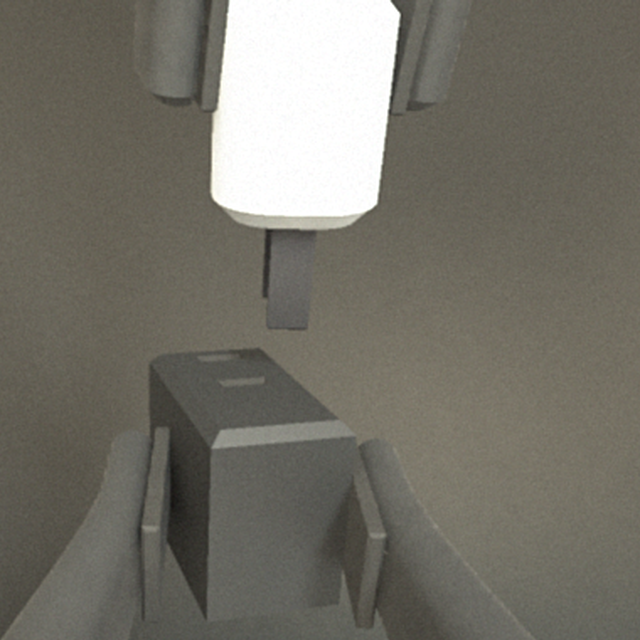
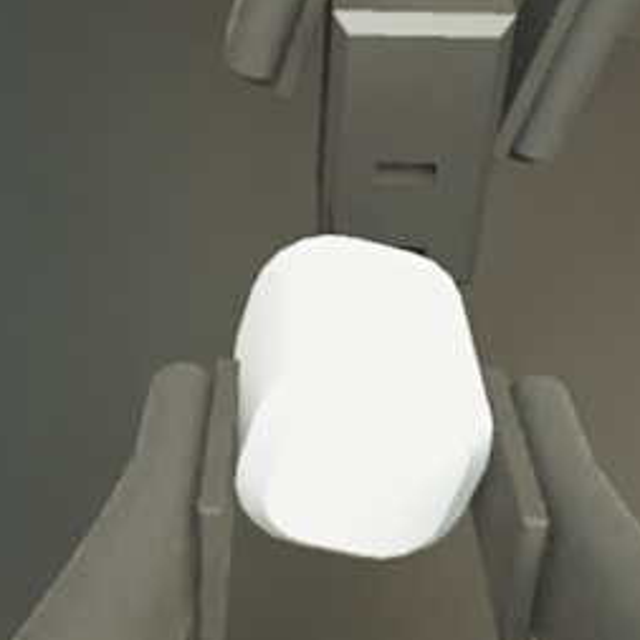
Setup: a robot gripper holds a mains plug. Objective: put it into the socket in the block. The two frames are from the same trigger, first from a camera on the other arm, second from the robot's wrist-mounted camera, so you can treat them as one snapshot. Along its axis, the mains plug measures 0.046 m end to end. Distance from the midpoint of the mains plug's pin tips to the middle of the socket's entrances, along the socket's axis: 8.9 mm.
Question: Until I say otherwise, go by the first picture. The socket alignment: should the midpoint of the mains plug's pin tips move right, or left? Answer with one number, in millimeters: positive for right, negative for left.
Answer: -7.8
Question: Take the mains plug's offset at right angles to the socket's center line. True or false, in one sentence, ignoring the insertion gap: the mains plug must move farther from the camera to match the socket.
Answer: False, it must not move farther from the camera.
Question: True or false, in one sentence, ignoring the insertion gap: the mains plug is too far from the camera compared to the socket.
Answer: True, it is too far from the camera.
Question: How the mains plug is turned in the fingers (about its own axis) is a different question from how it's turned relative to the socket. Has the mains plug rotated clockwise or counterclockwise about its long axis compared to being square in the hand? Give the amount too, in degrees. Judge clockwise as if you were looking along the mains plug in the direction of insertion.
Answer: 15 deg clockwise
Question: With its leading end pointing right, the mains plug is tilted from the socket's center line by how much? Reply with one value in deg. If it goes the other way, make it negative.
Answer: 0
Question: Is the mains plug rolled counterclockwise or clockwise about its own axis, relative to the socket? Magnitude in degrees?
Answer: 15 deg clockwise
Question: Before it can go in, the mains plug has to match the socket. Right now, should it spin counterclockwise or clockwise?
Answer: counterclockwise
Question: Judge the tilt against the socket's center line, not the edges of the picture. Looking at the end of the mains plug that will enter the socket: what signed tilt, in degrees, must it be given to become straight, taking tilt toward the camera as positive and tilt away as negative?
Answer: 8°
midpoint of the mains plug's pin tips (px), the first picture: (283, 312)
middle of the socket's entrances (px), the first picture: (232, 369)
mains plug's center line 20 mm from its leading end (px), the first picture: (292, 184)
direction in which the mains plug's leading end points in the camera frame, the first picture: [-0.02, 0.83, 0.56]
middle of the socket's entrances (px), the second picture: (400, 215)
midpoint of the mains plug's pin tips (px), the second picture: (336, 255)
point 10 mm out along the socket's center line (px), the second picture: (404, 262)
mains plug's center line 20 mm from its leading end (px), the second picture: (347, 340)
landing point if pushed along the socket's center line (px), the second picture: (335, 214)
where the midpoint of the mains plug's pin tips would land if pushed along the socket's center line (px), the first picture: (280, 365)
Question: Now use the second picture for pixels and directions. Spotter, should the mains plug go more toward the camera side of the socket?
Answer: No
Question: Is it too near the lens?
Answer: Yes
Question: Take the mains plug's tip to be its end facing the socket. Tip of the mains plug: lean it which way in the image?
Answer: Right
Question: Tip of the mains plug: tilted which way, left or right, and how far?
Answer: 3° to the left
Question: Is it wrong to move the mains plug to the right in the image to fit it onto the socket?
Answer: No
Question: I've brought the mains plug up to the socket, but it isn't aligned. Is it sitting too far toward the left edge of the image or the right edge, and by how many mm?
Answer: The left edge, 8.2 mm
